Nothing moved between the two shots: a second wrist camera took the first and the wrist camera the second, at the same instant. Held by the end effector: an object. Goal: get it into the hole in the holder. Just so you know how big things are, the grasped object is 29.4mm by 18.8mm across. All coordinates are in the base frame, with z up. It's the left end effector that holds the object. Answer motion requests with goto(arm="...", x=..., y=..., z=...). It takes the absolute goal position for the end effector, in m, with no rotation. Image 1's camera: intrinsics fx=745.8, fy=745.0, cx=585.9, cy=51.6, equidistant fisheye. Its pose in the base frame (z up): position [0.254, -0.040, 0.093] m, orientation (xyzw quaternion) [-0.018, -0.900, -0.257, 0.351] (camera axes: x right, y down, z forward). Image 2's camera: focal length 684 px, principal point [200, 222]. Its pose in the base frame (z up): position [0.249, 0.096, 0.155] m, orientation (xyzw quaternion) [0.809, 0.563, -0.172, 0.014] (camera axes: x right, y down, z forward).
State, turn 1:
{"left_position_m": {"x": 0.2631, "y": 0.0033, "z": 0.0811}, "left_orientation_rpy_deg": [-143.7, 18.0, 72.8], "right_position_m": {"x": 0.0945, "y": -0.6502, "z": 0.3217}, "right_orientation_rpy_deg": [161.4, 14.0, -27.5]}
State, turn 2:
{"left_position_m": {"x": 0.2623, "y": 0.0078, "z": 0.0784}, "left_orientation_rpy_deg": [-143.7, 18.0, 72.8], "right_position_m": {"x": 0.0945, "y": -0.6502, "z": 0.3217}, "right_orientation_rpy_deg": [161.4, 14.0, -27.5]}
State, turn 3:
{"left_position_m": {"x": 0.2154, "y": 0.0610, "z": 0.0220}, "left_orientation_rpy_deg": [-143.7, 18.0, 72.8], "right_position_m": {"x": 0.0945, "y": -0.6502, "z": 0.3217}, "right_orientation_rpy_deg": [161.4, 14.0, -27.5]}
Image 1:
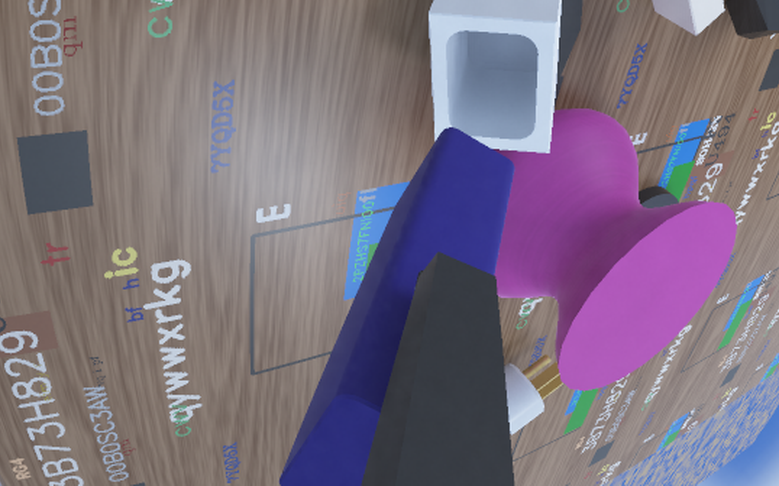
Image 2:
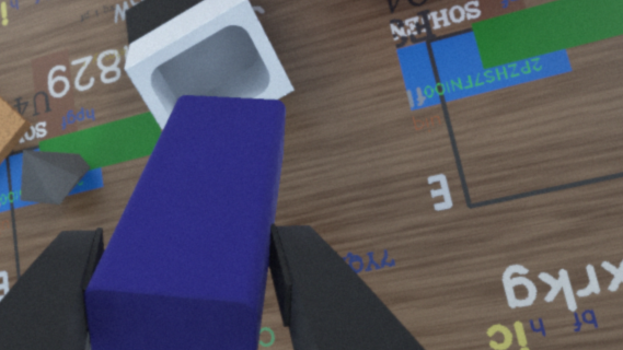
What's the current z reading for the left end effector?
0.0220
